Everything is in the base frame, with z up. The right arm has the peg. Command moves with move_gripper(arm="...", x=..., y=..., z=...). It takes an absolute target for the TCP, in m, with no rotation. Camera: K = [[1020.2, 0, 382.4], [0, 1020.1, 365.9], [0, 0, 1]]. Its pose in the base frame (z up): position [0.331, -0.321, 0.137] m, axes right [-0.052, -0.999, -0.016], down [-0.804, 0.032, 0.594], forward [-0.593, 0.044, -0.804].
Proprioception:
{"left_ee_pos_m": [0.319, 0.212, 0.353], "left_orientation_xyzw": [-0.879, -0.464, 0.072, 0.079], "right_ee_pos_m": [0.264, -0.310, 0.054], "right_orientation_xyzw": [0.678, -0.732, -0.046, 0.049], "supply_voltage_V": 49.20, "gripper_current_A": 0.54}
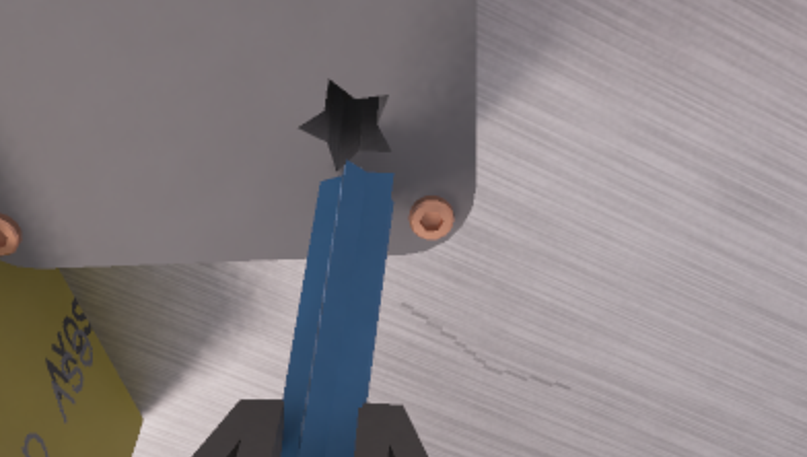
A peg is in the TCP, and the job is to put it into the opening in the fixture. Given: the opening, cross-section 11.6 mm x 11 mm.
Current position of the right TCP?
[0.264, -0.310, 0.054]
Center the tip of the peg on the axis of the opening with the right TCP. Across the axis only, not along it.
move_gripper(arm="right", x=0.270, y=-0.309, z=0.054)
